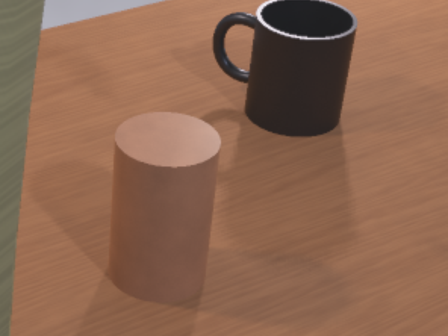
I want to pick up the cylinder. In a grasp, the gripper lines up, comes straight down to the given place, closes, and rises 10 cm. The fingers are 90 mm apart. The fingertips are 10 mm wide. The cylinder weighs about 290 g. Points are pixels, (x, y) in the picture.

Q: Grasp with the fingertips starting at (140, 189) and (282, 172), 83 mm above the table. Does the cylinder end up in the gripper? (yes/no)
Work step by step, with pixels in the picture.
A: Way in: a finger hits the cylinder at (141, 162).
Answer: no
